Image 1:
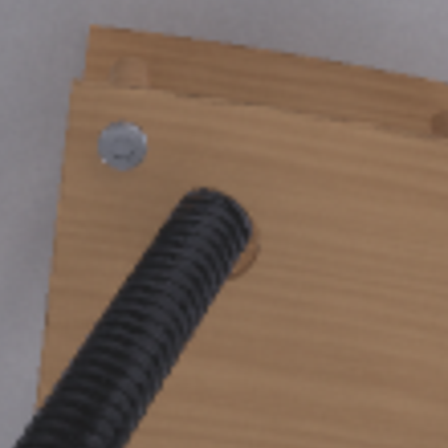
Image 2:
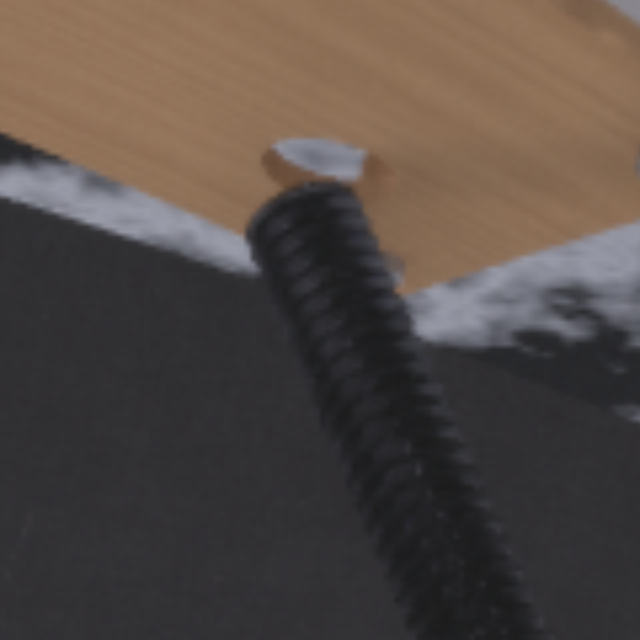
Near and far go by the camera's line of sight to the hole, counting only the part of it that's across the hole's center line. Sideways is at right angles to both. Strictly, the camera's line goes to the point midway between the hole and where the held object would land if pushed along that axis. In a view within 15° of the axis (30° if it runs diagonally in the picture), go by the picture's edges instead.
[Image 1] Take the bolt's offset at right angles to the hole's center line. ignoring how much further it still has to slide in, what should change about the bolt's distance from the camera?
make it farther
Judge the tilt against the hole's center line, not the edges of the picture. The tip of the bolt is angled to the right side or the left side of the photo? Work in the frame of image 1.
It is angled to the right side.
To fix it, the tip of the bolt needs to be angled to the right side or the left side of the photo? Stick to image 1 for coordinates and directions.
It needs to be angled to the left side.
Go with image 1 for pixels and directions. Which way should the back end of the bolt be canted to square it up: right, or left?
It should be canted right.
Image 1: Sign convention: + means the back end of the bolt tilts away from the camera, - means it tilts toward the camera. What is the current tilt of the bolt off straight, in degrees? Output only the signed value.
+20
